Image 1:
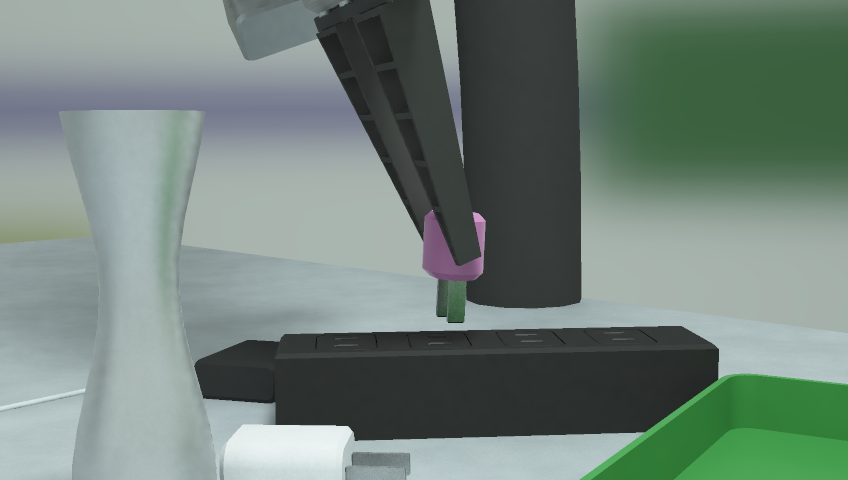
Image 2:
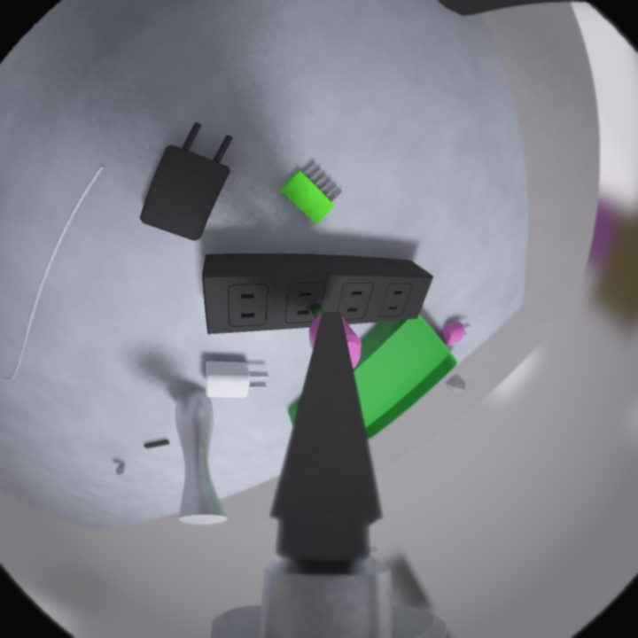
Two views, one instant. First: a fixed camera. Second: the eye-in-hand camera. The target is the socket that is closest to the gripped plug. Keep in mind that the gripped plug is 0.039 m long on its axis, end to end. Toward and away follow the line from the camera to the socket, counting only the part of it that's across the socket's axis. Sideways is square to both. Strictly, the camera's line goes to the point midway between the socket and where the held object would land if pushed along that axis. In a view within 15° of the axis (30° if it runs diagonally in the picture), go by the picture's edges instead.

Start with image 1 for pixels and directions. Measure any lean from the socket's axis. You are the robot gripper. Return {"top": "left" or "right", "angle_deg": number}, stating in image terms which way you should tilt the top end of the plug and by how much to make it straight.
{"top": "left", "angle_deg": 3}
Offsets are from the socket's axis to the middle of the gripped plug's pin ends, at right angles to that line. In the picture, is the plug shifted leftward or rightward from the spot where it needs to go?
It's shifted rightward.
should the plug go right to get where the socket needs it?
no
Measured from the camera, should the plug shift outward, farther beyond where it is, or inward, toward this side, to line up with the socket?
Outward
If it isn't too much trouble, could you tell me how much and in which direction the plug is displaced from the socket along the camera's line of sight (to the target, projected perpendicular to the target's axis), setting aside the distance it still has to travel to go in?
2.2 mm toward the camera
